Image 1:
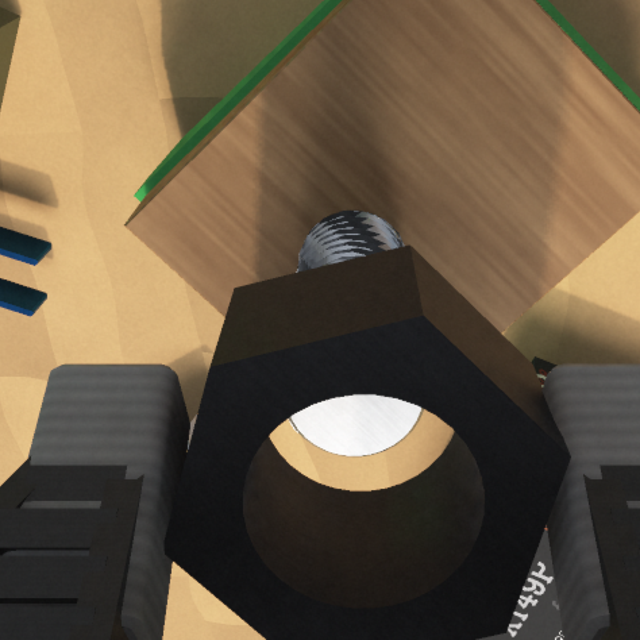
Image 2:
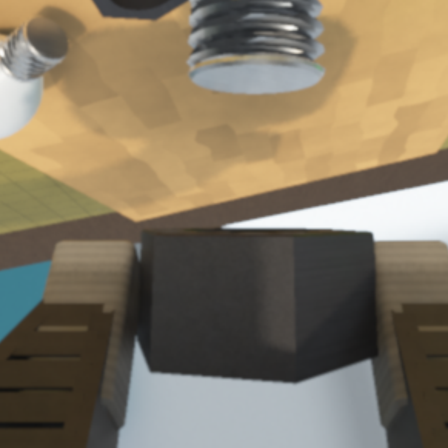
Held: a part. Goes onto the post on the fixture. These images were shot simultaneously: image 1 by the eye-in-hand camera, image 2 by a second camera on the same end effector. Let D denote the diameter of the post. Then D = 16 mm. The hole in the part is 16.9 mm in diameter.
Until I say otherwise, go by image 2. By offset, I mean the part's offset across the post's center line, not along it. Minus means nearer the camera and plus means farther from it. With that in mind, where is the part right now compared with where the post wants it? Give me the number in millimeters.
+9 mm

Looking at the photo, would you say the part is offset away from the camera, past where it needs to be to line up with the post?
Yes

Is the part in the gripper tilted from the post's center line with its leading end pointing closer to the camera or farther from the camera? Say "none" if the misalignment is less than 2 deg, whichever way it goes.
none

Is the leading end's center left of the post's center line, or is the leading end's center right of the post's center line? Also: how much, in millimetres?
left, 1 mm

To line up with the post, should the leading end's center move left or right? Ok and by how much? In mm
right, 1 mm
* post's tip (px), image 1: (354, 394)
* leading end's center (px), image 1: (360, 402)
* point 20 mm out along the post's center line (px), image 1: (356, 518)
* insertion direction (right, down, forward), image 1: [0.00, -0.22, 0.98]
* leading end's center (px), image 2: (251, 229)
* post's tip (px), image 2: (255, 80)
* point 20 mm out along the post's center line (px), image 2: (256, 262)
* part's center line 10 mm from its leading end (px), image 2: (251, 315)
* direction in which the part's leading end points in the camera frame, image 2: [0.00, -0.98, 0.22]
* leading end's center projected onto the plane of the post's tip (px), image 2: (251, 96)
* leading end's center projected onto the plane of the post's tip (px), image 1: (358, 316)

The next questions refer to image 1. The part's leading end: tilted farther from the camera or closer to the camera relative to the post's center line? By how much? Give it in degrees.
0 deg
